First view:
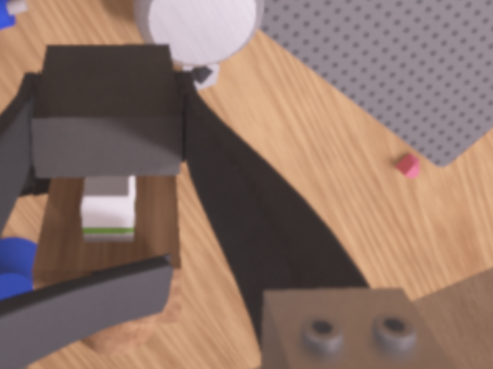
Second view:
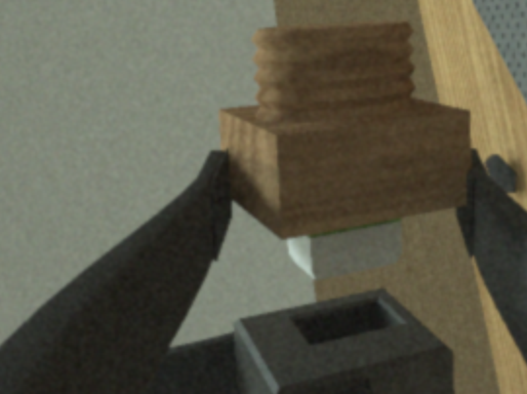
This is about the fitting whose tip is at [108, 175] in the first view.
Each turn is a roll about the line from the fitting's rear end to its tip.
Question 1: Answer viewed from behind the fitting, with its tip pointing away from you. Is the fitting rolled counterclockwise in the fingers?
Yes

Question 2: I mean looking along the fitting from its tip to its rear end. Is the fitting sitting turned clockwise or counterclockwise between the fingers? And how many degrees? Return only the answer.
Clockwise, 24 degrees

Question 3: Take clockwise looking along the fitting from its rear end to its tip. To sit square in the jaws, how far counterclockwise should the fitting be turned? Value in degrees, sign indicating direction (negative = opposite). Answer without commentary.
-24

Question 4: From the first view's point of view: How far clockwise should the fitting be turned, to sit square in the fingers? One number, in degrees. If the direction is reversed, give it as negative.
-24
